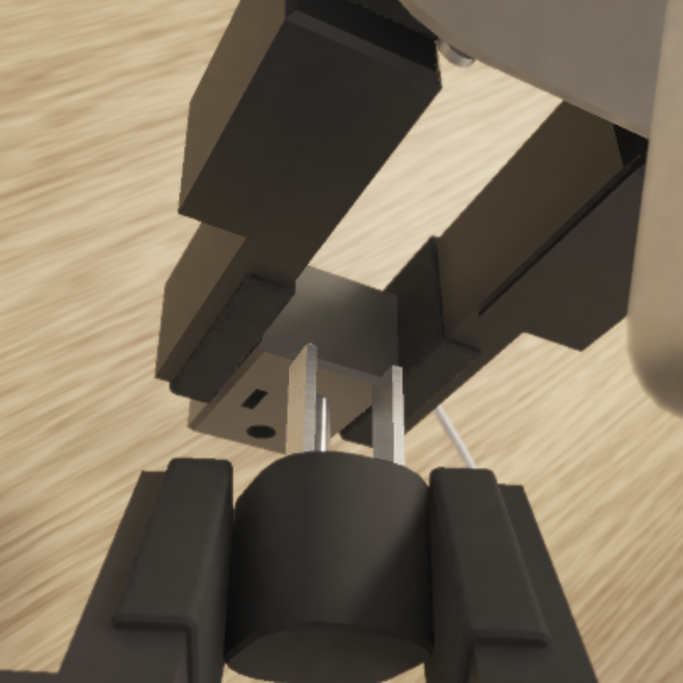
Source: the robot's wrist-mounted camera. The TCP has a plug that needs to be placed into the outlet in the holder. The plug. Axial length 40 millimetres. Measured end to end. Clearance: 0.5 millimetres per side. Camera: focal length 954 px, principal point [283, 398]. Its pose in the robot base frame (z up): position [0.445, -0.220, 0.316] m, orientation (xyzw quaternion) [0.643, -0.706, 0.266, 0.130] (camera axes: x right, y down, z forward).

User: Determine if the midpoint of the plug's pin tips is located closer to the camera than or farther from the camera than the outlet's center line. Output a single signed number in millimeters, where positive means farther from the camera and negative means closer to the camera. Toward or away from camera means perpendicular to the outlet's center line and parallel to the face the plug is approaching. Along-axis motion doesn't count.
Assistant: -40.1
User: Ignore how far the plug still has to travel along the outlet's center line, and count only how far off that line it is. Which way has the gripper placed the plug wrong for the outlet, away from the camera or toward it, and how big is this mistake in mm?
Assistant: Toward the camera, 40.1 mm.
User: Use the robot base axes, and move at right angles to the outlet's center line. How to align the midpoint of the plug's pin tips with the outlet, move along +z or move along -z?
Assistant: -z
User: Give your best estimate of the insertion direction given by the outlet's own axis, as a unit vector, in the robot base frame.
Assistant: [0.92, -0.34, -0.20]
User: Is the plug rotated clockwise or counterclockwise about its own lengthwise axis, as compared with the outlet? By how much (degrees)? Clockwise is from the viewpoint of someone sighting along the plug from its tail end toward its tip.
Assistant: 4° counterclockwise
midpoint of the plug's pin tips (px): [330, 382]
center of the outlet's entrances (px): [274, 419]
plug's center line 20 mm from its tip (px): [328, 511]
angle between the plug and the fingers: 37°
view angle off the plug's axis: 59°
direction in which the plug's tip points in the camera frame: [0.04, -0.86, 0.50]
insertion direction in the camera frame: [0.05, -0.87, 0.49]
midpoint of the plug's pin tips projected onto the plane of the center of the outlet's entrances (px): [333, 295]
